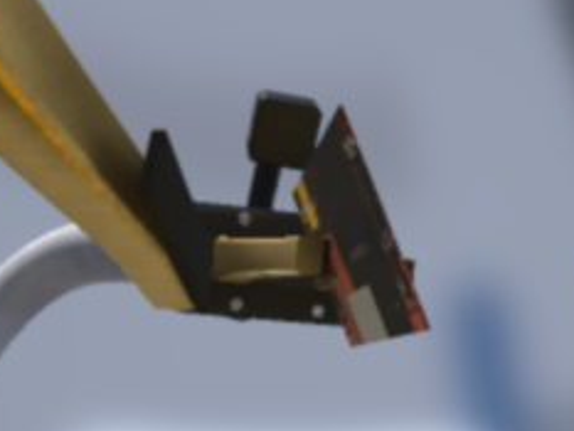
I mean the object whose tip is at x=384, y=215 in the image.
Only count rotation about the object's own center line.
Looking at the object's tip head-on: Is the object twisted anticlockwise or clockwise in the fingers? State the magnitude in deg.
25° anticlockwise

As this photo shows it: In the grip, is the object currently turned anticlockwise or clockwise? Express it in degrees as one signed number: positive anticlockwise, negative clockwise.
25

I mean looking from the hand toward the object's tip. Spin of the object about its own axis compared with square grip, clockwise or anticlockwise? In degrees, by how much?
25° clockwise
